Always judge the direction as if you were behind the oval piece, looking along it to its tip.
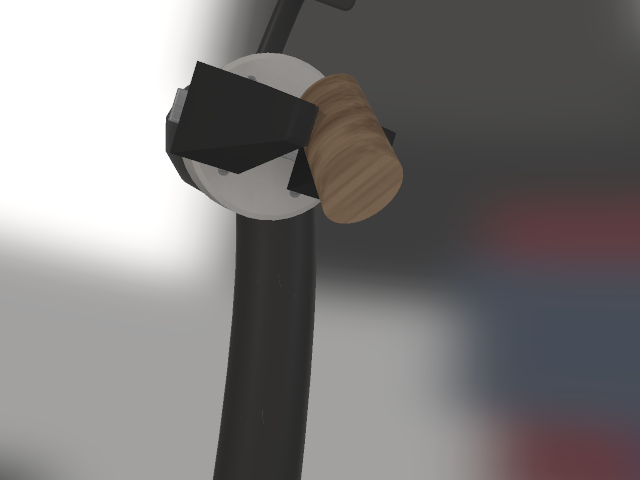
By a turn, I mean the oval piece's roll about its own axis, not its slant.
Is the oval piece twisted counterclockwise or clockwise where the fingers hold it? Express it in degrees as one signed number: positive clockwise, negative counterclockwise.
-27

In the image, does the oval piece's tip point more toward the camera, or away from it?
toward

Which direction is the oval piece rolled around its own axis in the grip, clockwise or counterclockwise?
counterclockwise
